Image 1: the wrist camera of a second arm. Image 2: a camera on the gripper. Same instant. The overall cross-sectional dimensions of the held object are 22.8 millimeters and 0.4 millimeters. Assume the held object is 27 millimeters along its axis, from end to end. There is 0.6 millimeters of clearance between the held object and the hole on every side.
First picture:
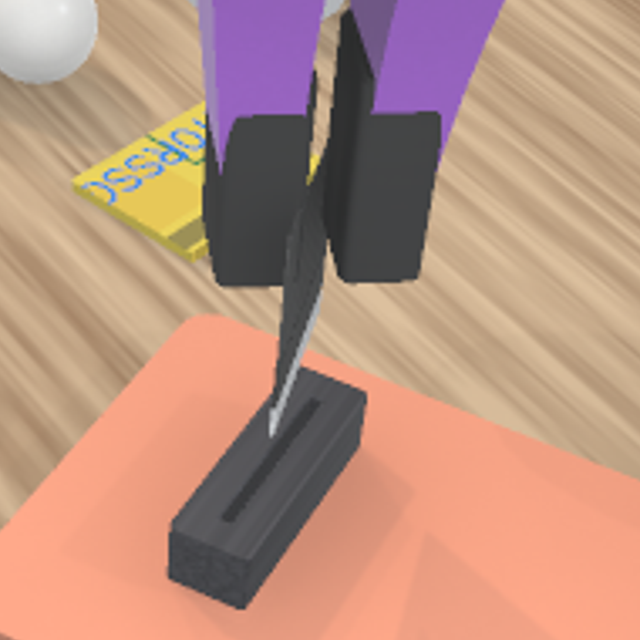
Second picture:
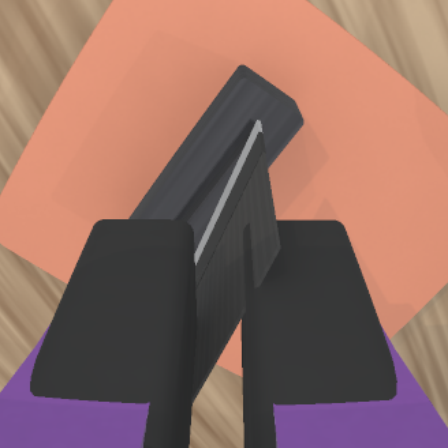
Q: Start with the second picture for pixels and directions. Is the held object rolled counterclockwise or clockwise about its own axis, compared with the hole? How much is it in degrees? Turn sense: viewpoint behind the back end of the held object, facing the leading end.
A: 13° counterclockwise

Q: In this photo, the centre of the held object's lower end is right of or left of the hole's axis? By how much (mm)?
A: 2.1 mm right

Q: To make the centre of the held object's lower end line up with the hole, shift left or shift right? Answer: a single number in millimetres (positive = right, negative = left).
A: -2.1

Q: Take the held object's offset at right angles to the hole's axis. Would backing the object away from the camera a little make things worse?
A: No

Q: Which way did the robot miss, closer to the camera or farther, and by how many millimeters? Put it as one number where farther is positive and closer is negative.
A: -3.3 mm

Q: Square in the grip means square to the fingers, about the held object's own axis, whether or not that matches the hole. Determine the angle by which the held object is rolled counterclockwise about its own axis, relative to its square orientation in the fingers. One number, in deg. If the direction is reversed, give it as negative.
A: -23
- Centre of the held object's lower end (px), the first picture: (295, 371)
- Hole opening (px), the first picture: (273, 456)
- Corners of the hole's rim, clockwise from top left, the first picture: (311, 395), (322, 400), (232, 522), (219, 516)
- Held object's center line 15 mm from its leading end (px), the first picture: (306, 267)
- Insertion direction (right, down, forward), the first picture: [-0.10, 0.65, 0.75]
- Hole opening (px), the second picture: (204, 191)
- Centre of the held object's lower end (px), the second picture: (219, 204)
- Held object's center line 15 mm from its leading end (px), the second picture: (217, 274)
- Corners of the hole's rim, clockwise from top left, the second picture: (250, 121), (260, 127), (163, 253), (154, 247)
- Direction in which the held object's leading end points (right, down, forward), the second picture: [0.00, -0.43, 0.90]
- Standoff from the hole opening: 10.5 mm
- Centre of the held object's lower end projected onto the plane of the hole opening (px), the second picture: (220, 169)
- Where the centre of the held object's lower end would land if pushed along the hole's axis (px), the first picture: (287, 437)

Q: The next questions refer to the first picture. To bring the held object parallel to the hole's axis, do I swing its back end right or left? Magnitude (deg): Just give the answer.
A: 1° right
